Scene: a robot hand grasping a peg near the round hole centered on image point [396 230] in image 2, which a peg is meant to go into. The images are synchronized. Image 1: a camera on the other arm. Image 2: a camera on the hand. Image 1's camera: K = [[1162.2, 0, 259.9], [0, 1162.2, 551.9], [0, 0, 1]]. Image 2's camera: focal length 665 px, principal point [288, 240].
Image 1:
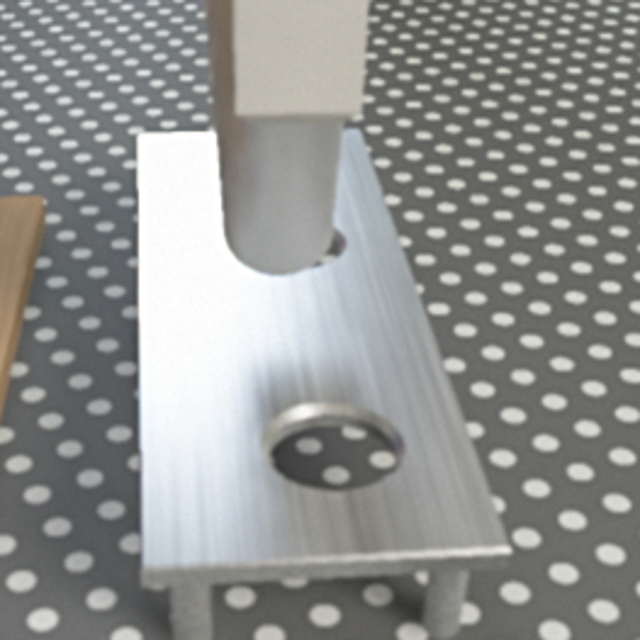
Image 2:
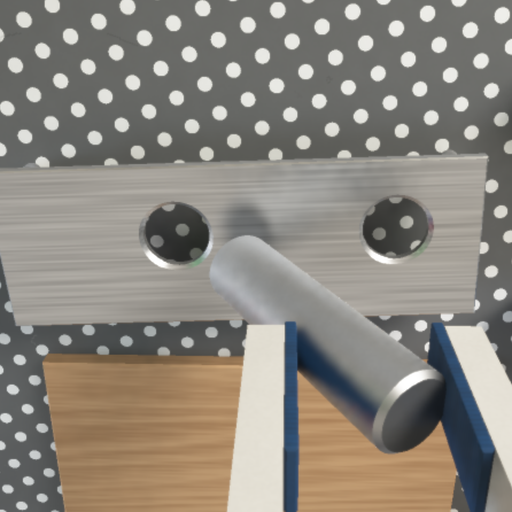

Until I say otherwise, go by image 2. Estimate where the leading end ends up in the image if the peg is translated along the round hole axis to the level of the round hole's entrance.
[241, 248]
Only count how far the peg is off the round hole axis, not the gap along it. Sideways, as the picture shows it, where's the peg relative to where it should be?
Too far left
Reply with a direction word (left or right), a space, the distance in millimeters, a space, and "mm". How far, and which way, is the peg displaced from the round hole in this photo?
left 39.2 mm
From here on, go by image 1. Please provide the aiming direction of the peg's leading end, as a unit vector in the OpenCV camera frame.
[0.01, 0.28, 0.96]
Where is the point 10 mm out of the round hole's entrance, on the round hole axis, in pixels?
[336, 380]
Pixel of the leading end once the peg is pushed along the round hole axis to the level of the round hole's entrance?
[276, 293]
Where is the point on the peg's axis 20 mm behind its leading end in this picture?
[277, 148]
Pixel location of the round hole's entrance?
[332, 445]
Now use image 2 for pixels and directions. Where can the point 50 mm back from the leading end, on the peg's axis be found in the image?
[367, 375]
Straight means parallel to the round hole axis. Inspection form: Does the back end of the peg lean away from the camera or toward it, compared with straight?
The back end leans 6° away from the camera.
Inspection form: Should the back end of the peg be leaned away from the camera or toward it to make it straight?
The back end should be leaned 6° toward the camera.
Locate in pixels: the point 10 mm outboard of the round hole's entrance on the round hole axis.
[402, 246]
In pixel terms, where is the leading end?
[238, 265]
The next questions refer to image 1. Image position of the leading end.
[277, 231]
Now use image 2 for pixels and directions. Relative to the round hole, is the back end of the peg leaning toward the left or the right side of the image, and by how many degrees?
Toward the right side, 31 degrees
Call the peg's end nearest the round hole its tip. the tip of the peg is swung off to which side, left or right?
left
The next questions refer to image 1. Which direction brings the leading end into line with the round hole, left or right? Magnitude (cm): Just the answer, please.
Right, 0.86 cm
